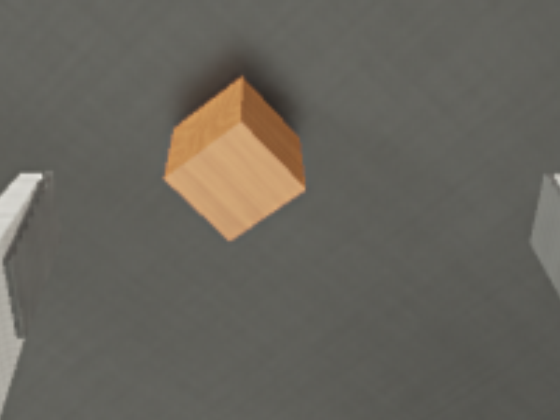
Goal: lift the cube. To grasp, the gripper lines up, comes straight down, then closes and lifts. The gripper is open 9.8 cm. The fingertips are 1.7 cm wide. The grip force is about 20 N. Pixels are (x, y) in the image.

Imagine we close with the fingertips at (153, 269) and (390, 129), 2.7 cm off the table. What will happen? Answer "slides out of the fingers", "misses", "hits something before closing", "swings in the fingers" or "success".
success
